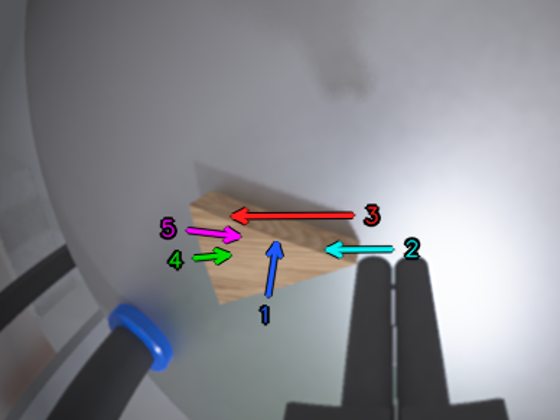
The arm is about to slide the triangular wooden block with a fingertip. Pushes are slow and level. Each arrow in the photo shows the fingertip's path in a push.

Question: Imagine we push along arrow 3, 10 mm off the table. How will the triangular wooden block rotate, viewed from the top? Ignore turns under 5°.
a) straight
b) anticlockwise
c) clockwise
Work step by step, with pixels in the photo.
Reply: The push goes from [352, 215] to [234, 216].
In the photo, it goes mostly left.
The center of mass is at [255, 250].
The push's line passes above the center of mass.
Pushing left, above the center of mass, turns it counterclockwise.
Answer: b
